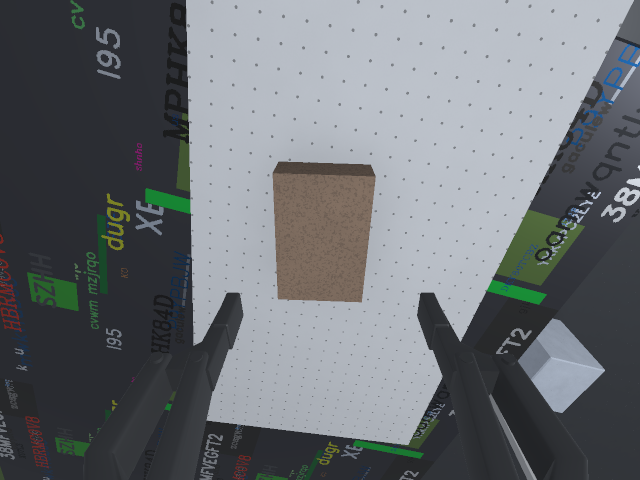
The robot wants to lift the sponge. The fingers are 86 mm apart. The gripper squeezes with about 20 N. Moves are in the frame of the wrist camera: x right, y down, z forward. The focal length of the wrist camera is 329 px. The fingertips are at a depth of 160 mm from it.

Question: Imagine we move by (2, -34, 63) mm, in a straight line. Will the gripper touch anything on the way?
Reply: No.
